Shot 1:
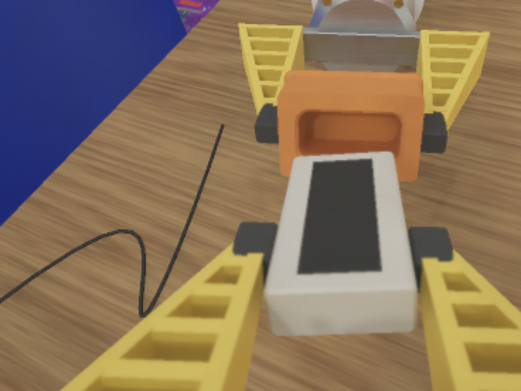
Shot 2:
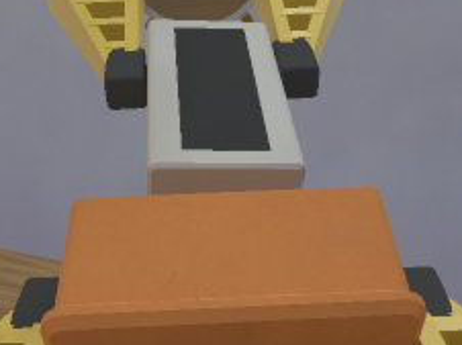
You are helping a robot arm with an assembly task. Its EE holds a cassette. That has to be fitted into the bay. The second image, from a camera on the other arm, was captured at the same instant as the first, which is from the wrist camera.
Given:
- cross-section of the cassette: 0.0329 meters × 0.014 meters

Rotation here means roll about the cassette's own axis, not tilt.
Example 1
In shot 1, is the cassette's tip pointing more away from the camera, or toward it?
Away
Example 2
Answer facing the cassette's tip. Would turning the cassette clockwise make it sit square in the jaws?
No
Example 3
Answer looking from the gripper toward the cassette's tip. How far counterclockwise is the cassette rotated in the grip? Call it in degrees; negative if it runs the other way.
5
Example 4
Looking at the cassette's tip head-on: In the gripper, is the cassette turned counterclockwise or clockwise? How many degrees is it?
5° clockwise
